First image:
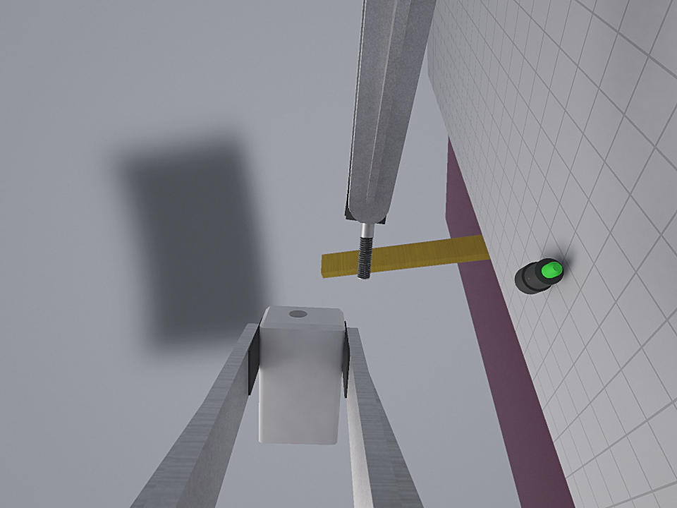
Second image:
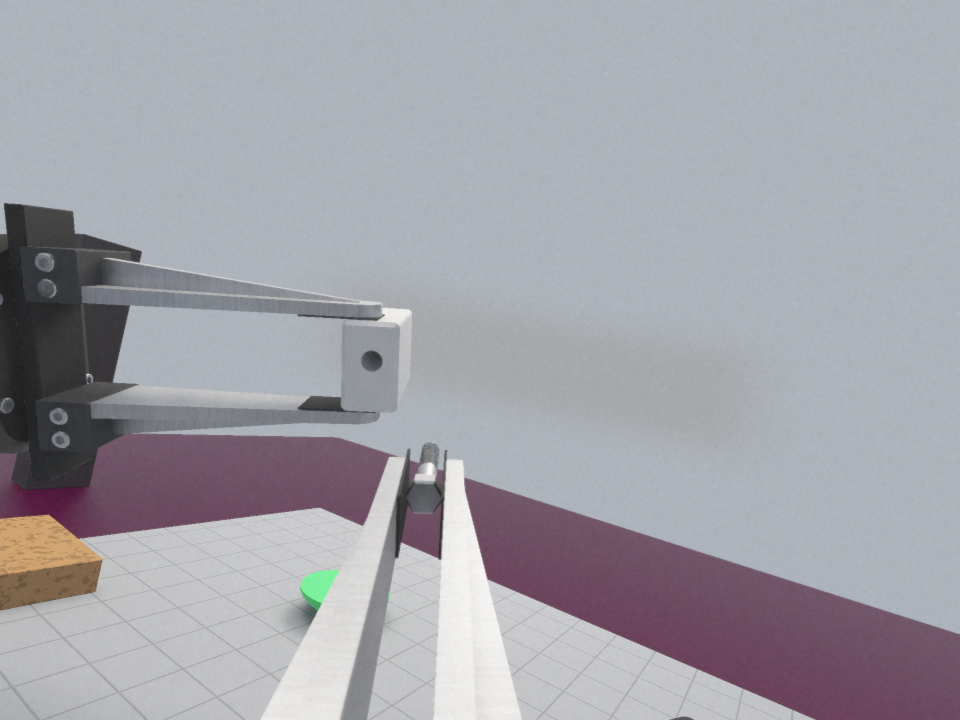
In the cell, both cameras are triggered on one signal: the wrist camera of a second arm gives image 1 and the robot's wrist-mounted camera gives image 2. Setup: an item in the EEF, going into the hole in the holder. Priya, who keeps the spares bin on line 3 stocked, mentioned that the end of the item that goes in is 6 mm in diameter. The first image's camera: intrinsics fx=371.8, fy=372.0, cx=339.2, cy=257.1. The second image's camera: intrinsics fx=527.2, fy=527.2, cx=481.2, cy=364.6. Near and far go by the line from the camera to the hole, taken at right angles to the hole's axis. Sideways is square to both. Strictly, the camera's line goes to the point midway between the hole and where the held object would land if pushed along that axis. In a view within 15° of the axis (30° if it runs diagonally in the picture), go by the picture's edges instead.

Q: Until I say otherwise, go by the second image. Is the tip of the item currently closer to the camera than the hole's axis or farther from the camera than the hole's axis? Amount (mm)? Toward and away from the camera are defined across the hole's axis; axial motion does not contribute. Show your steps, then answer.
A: The second image: tip at [430, 450], hole at [371, 361]
The first image: tip at [363, 277], hole at [298, 313]
Let g be the gap along the axis, d the offset away from the second image's camera, and s the offset to the right in the second image
s ≈ 29.1 mm
In the second image it looks 10.2 mm out along the axis: 0.24 g + 0.92 d - 0.32 s = 10.2
In the first image it looks 16.5 mm out along the axis: 0.92 g - 0.15 d + 0.36 s = 16.5
Solving: g = 9.6 mm, d = 18.7 mm
Answer: farther, 18.7 mm
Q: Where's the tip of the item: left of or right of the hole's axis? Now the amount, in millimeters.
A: right, 29.1 mm
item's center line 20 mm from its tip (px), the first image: [367, 233]
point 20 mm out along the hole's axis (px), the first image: [299, 264]
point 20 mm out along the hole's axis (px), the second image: [361, 373]
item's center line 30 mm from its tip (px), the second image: [425, 487]
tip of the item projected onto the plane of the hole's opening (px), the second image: [431, 440]
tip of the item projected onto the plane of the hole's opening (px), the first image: [361, 297]
